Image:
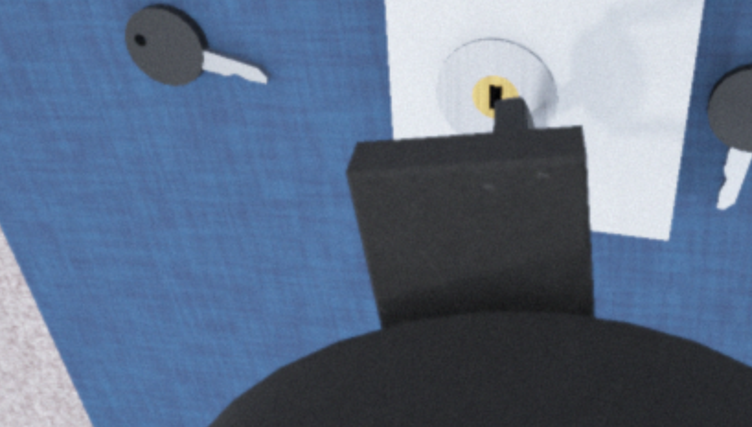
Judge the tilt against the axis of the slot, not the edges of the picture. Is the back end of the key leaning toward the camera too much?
Yes
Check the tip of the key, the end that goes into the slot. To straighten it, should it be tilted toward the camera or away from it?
Toward the camera
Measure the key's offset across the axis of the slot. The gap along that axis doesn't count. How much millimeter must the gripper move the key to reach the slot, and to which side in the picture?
11.8 mm to the left
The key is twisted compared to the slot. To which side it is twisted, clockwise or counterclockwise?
Counterclockwise
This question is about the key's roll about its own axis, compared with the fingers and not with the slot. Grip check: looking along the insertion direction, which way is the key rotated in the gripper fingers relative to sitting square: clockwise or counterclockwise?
Counterclockwise
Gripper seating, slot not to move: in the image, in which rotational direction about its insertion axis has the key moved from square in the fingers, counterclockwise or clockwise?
Counterclockwise
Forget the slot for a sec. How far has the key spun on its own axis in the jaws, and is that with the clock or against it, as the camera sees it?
8.6 degrees against the clock
